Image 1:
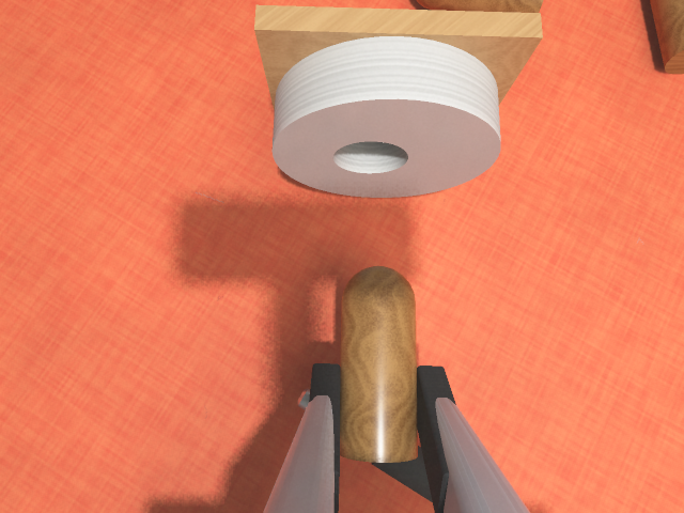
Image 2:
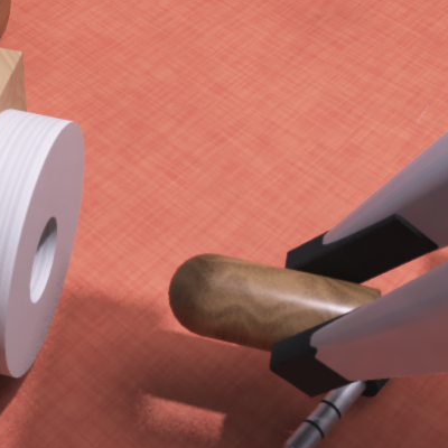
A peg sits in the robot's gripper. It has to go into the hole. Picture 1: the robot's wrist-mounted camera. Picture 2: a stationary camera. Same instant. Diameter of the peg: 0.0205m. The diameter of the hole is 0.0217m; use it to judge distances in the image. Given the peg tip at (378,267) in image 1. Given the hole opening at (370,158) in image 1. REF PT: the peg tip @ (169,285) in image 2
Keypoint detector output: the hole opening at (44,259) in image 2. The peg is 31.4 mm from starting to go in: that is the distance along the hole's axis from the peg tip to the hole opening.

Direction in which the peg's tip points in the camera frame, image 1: [0.02, -0.98, 0.22]
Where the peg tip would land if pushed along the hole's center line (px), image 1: (378,163)
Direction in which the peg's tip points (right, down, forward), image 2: [-0.97, -0.20, 0.13]
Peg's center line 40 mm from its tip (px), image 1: (377,416)
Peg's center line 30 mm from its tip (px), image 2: (290,312)
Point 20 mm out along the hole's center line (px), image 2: (122,277)
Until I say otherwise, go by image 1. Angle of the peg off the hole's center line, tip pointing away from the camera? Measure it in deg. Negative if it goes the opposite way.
0
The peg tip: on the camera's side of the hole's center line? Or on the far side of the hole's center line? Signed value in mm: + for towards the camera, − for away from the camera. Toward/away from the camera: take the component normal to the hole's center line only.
-3.3
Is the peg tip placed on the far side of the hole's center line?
Yes
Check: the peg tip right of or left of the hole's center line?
Right
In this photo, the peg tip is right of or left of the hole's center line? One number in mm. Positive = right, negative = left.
2.5
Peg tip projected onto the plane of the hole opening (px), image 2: (47,258)
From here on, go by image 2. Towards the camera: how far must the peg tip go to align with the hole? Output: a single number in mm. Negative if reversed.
4.1
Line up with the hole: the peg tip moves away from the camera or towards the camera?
Towards
